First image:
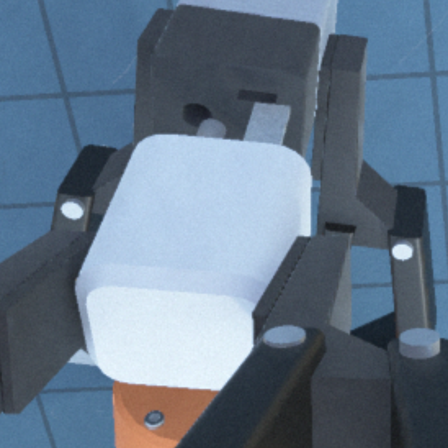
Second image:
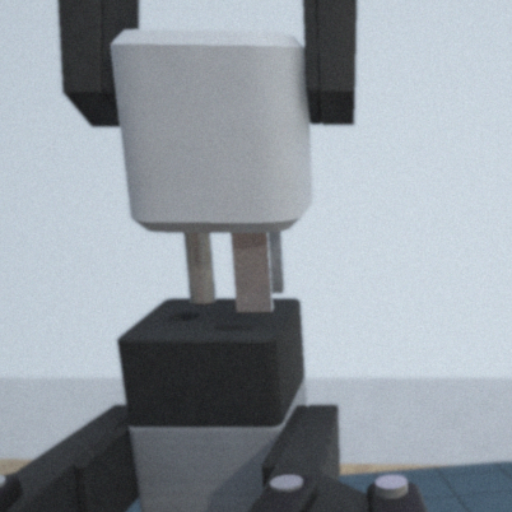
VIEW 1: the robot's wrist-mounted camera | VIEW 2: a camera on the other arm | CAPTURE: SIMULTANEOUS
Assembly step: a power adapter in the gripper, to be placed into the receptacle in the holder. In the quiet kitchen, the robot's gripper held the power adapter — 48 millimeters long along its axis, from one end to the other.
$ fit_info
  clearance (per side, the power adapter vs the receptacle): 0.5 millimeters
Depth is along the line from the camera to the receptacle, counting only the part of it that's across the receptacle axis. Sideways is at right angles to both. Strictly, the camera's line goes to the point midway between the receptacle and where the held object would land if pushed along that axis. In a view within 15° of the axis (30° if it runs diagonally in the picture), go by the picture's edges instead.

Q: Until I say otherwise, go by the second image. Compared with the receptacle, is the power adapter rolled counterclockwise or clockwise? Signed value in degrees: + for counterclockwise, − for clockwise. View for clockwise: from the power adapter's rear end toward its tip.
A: 2
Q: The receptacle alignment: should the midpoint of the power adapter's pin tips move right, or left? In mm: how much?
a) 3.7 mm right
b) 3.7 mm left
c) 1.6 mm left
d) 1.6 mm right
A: b
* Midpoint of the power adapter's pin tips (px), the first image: (245, 130)
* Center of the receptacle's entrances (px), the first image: (228, 119)
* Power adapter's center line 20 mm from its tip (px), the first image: (221, 206)
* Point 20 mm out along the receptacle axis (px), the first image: (201, 193)
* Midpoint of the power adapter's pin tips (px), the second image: (234, 302)
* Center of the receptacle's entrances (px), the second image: (215, 316)
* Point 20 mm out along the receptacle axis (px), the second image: (205, 213)
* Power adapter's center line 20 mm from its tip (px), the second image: (226, 197)
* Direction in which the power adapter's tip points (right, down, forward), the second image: [-0.01, 0.95, 0.30]
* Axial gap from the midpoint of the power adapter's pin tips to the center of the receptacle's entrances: 2.8 mm
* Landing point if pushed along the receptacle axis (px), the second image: (236, 316)
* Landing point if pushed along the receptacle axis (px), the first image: (248, 121)
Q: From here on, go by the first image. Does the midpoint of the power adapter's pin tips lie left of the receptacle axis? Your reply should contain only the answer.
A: No
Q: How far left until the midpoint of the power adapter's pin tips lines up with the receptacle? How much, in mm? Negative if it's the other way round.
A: 3.6
